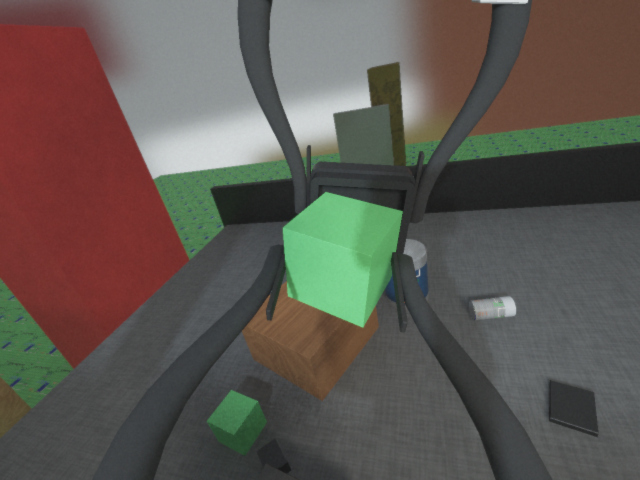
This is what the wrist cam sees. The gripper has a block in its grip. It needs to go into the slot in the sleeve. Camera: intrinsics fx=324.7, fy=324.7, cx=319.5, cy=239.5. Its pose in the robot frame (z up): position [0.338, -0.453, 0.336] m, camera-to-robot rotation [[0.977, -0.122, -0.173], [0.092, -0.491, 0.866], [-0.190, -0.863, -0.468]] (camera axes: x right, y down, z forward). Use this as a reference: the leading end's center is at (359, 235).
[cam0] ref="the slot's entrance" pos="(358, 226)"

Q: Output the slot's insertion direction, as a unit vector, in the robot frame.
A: [0.00, 1.00, 0.00]
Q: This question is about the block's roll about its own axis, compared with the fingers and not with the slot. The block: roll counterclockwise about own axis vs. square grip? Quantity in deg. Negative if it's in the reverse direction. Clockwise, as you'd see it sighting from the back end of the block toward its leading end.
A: 1.1
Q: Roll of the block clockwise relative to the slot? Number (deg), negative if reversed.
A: 0.0
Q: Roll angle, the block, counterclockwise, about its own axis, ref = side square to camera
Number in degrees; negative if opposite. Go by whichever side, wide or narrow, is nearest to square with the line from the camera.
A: 27.9
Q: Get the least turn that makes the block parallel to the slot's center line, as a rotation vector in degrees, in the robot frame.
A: [0, 0, 24]
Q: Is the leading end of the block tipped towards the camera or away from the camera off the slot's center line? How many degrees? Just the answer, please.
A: 2.7° towards
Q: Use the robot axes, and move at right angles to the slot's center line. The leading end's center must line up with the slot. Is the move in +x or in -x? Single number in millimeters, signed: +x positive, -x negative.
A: -0.6
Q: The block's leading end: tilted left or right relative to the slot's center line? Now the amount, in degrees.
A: 24.2° right
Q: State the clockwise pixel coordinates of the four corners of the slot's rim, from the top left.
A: (318, 184), (407, 190), (394, 263), (316, 258)
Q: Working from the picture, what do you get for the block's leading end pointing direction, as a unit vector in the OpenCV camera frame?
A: [0.49, -0.50, 0.72]
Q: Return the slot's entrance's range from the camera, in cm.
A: 17.8 cm
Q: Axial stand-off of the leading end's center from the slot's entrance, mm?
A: 13.6 mm
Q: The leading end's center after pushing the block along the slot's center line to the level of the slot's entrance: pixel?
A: (359, 223)
